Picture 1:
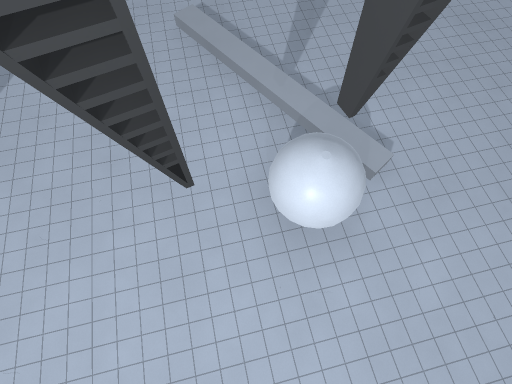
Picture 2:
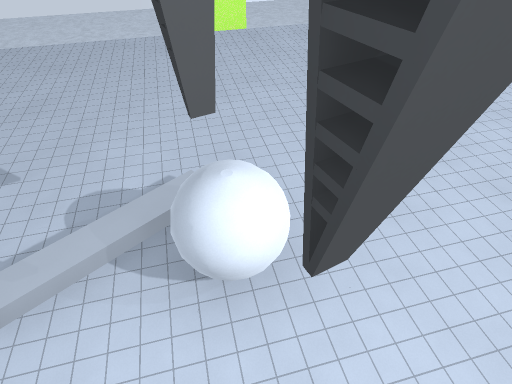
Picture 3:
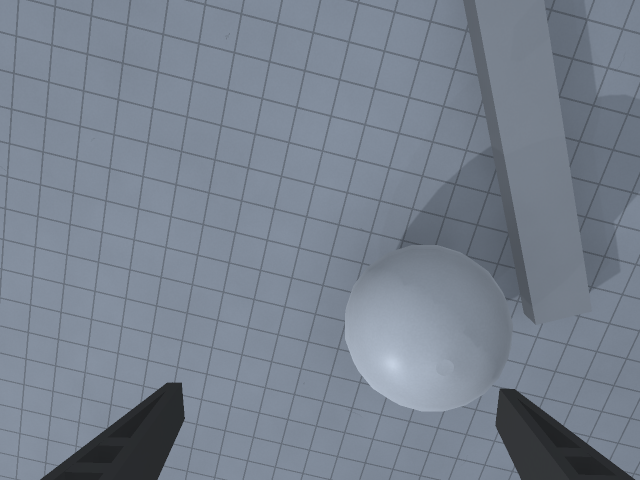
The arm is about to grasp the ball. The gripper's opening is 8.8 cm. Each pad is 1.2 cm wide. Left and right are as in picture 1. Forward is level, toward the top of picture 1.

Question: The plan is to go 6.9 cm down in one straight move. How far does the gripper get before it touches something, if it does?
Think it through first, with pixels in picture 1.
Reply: Path of the gripper's tip: (271, 141) to (265, 196)
Height above the table: 9.9 cm to 3.1 cm
After 3.3 cm, a finger hits the ball at (334, 151).
Answer: About 3.3 cm
